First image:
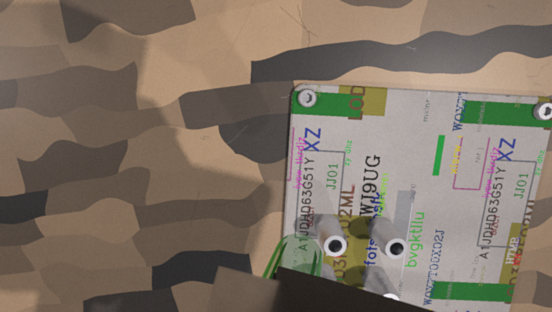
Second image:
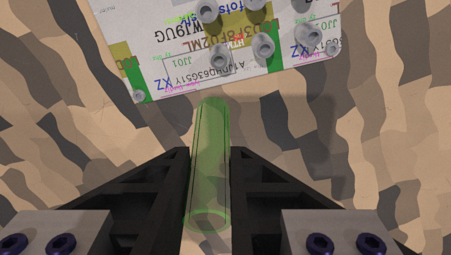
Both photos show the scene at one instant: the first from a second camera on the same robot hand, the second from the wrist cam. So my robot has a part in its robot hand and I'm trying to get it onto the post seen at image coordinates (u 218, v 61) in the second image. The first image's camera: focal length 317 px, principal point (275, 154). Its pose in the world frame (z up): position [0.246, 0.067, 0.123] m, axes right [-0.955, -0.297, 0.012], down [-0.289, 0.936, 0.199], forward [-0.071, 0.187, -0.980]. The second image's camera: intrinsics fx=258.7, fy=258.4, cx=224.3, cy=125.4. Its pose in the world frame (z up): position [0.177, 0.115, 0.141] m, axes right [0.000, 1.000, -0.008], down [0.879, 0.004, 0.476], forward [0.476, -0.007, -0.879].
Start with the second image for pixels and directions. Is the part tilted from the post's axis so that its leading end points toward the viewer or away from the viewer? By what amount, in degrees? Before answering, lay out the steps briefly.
Leading end at (213, 109)
50 mm back along its center line: (207, 215)
If it were straight, that would be at (204, 188)
The difference has a component of 29.6 px away from the viewer
At about 2.65 px/mm, that's 29.6 / 2.65 = 11.2 mm
Its rear end leans asin(11.2 / 50) = 13° that way, so its leading end points toward the viewer
Answer: 13 degrees toward
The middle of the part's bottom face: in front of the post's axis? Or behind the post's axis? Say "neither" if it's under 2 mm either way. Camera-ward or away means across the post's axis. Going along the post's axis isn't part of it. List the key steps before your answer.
The second image: leading end at (213, 109), post at (218, 61)
The first image: leading end at (298, 256), post at (335, 246)
Let g be the gap along the axis, d the offset away from the second image's camera, and s the offset to the right in the second image
s ≈ -0.3 mm
In the second image it looks 20.4 mm out along the axis: 0.25 g + 0.97 d = 20.4
In the first image it looks -1.1 mm out along the axis: 0.5 g - 0.63 d + 0.59 s = -1.1
Solving: g = 18.6 mm, d = 16.2 mm
Answer: Behind
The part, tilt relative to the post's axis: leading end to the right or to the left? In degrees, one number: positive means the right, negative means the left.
-2
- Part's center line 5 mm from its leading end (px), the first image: (296, 264)
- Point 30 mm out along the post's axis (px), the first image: (358, 301)
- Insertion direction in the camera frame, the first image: [-0.01, -0.20, 0.98]
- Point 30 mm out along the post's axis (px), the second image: (216, 82)
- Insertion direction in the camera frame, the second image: [0.01, -0.48, 0.88]
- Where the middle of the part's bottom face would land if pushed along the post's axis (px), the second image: (214, 93)
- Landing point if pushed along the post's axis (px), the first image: (293, 228)
